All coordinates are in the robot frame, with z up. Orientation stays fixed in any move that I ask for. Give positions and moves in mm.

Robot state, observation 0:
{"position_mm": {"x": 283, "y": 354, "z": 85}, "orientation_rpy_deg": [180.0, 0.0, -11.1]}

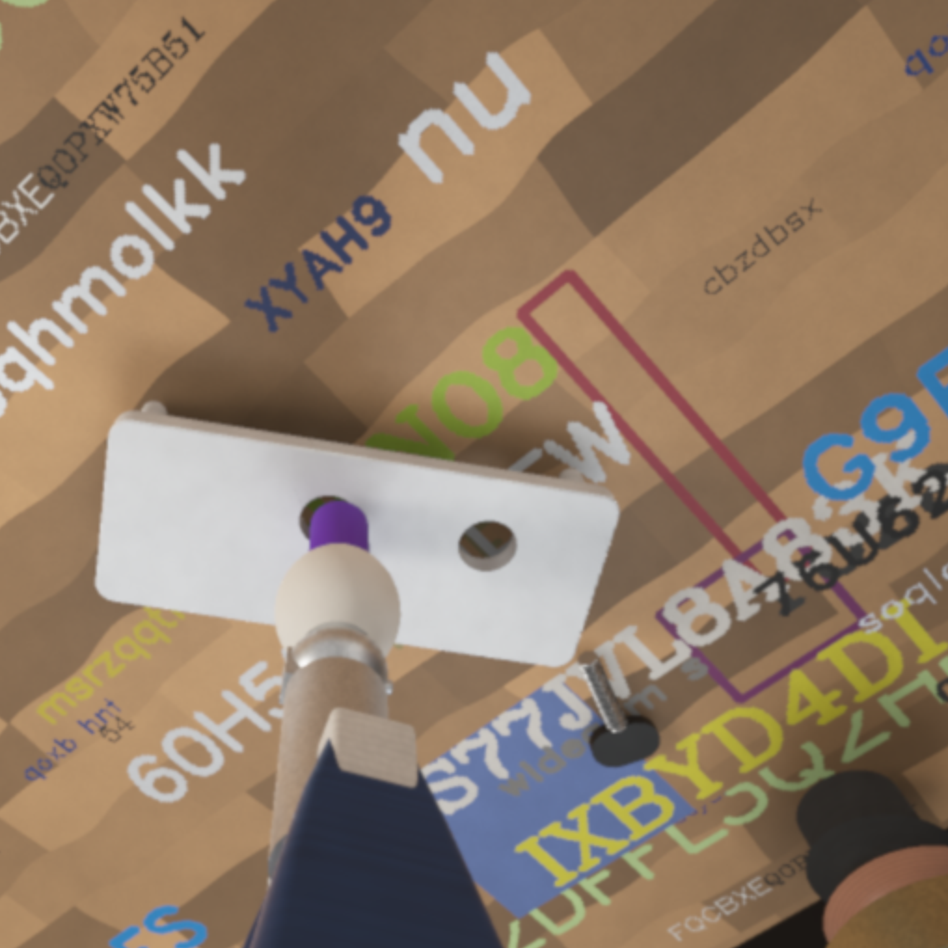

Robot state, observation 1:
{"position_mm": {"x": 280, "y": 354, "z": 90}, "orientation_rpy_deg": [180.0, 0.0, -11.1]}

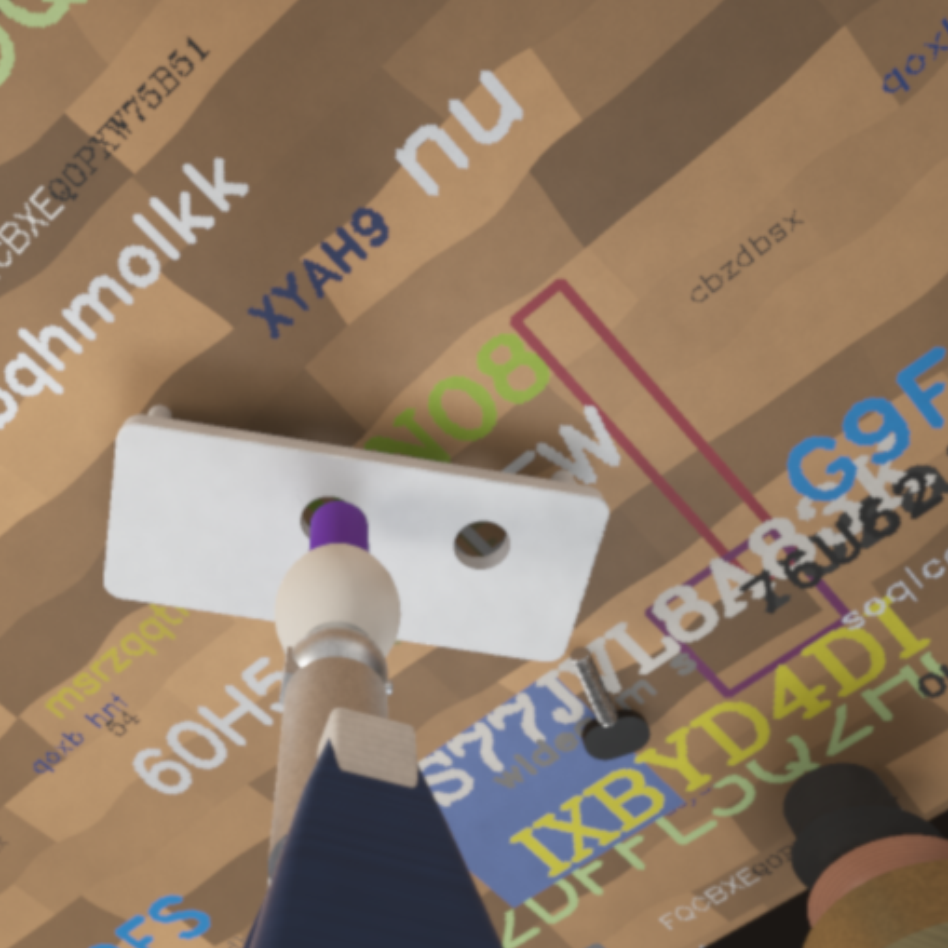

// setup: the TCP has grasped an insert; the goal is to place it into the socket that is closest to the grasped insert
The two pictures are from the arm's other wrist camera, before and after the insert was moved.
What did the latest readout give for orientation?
[180.0, 0.0, -11.1]
